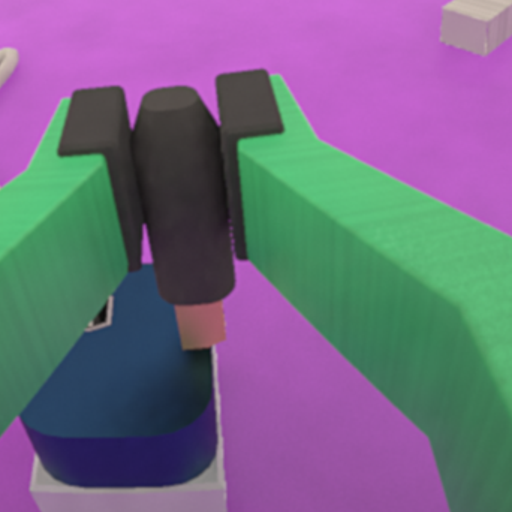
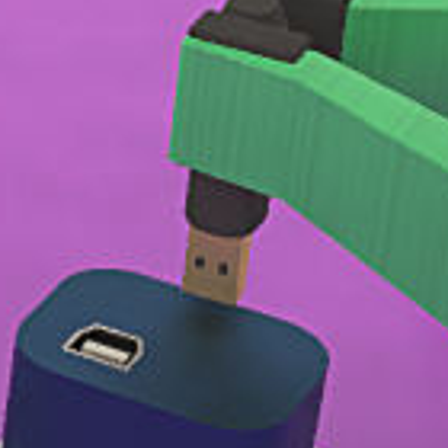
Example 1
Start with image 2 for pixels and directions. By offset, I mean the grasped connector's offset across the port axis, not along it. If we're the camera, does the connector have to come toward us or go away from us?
toward us
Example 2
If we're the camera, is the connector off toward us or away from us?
away from us
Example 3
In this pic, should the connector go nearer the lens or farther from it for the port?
Nearer
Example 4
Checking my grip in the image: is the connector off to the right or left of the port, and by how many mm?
Right, 14.0 mm
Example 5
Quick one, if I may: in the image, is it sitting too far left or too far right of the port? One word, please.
right
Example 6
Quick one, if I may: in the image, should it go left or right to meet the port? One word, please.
left
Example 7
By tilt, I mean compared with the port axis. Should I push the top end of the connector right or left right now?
Right
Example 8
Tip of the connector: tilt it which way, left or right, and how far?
2° to the left
